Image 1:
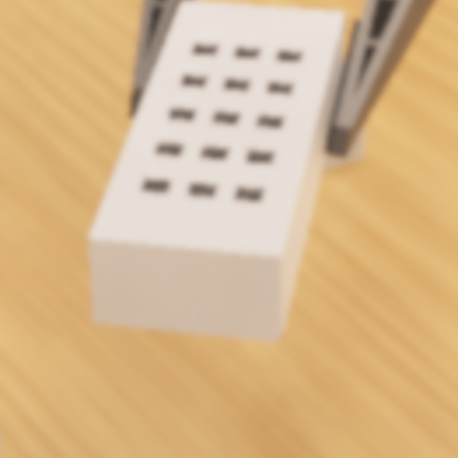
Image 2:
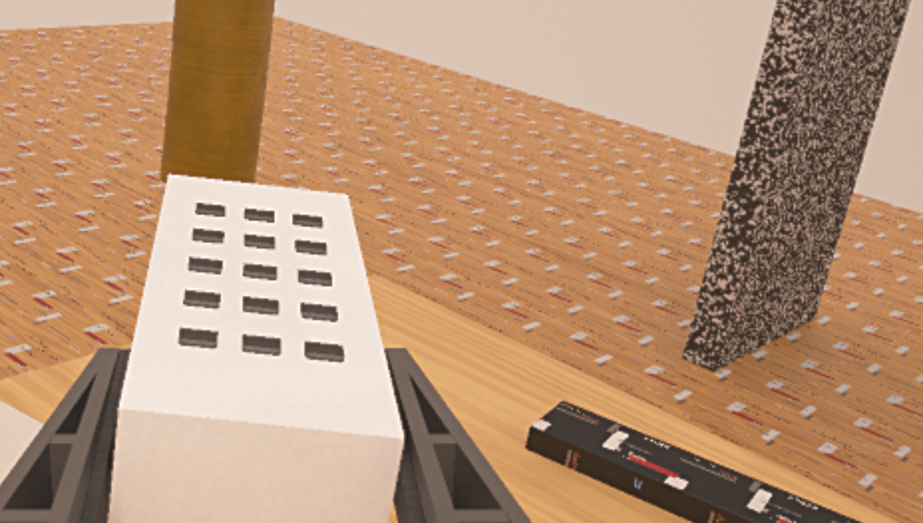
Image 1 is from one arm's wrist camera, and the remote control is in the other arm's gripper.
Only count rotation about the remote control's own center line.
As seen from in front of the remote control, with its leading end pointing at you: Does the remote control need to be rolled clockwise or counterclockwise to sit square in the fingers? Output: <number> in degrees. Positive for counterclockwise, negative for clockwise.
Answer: -6.9
